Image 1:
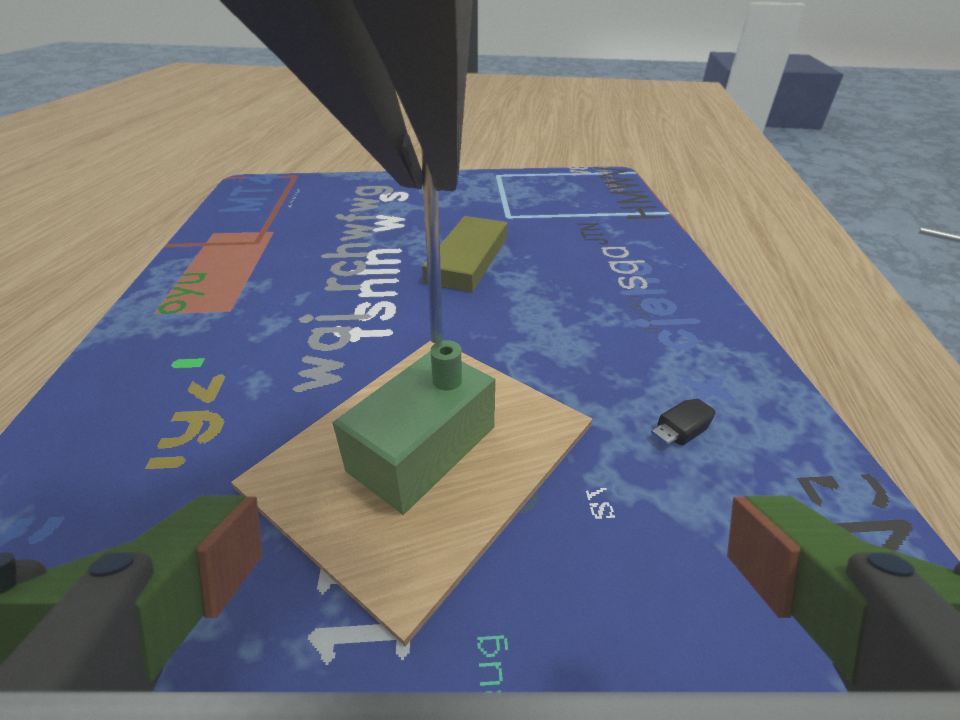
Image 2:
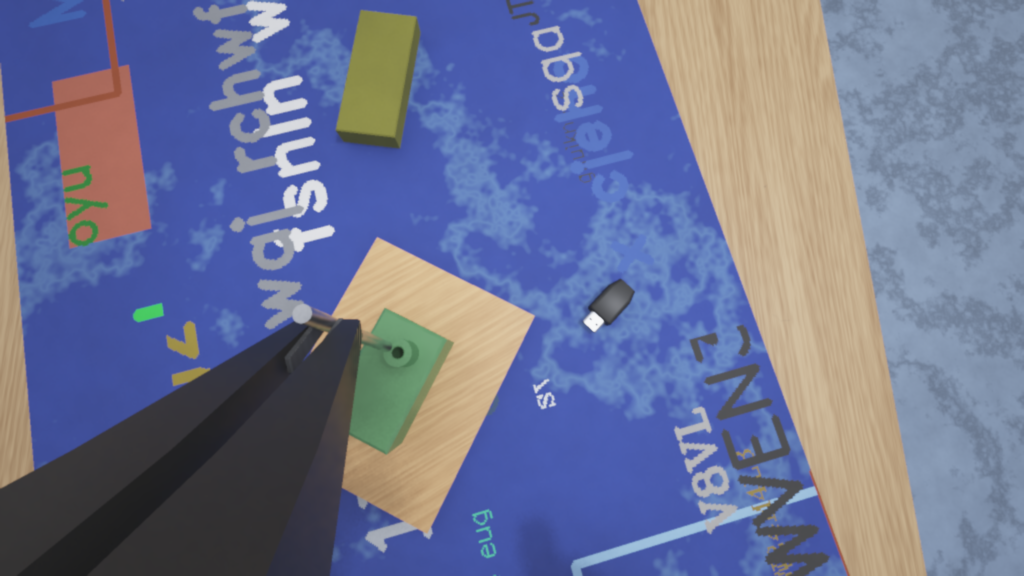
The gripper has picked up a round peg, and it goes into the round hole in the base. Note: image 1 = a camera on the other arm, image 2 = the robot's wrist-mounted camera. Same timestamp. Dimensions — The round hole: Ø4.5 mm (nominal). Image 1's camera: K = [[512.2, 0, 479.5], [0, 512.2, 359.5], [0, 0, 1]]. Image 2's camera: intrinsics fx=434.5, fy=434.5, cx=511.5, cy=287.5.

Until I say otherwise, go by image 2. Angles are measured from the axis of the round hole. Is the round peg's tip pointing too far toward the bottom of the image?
Yes

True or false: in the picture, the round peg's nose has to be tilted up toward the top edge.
True

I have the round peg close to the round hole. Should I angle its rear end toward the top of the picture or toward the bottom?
Bottom

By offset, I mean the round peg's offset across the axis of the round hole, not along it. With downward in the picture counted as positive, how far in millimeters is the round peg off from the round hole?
-2.2 mm

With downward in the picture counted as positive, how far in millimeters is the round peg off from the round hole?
-2.2 mm

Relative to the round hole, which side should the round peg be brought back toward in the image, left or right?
Right

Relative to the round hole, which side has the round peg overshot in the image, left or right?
Left

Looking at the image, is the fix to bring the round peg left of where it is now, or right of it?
The fix is to bring it right.
